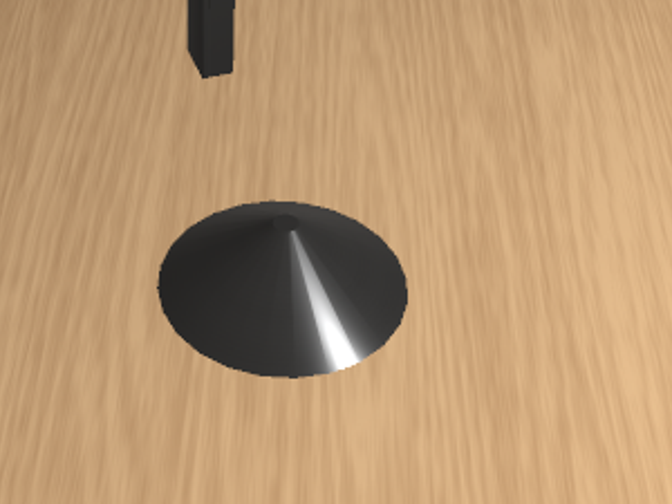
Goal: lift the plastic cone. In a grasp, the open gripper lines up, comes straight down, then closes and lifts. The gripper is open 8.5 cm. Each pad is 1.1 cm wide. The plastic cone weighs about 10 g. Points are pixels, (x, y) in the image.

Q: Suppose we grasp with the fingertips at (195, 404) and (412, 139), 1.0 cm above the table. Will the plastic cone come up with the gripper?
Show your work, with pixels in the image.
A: Way in: clear.
The fingers overlap it by 0.6 cm from their tips.
They meet a corner or a slope.
That's too steep for friction to hold.
Answer: No
